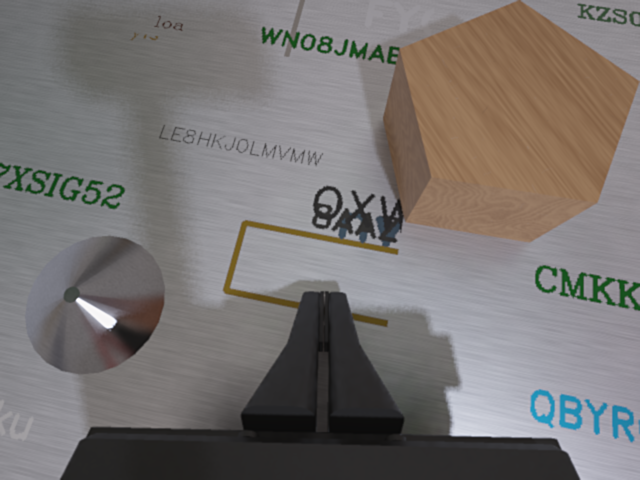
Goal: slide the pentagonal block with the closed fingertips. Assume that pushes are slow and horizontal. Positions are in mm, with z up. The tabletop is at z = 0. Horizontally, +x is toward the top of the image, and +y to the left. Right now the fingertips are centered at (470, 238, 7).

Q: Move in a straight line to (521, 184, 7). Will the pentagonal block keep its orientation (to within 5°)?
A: Yes.

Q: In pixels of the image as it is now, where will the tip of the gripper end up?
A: (453, 173)

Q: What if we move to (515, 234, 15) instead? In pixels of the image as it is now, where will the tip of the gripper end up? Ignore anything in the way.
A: (334, 179)

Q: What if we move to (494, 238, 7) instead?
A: (324, 236)

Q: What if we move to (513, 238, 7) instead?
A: (324, 192)
